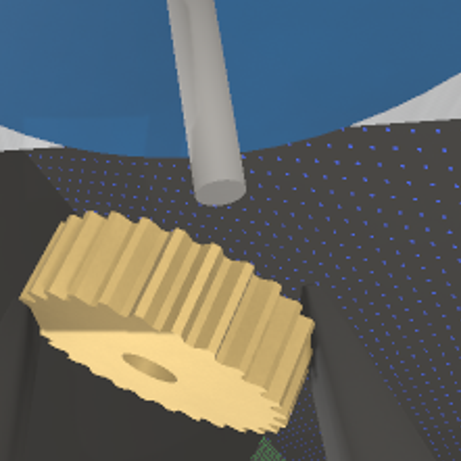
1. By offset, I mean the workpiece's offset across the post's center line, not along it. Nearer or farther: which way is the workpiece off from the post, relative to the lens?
Nearer

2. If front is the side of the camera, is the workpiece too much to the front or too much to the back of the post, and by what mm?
Too much to the front, 9.4 mm.

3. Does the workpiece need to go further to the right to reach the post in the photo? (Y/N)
Y

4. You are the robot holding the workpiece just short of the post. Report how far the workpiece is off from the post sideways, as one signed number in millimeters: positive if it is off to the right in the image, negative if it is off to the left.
-9.9 mm

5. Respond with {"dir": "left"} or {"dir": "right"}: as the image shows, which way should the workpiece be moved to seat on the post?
{"dir": "right"}

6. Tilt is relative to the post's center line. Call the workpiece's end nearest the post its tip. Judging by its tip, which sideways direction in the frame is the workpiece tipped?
Right

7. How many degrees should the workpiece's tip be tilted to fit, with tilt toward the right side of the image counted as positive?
-30°
